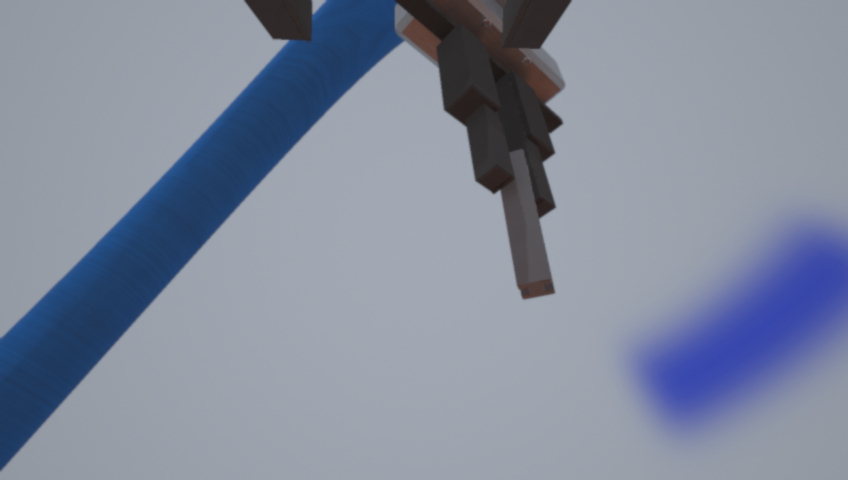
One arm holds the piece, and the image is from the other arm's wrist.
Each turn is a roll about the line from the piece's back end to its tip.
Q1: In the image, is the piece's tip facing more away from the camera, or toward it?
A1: toward
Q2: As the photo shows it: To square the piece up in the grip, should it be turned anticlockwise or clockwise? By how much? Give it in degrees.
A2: anticlockwise, 28°
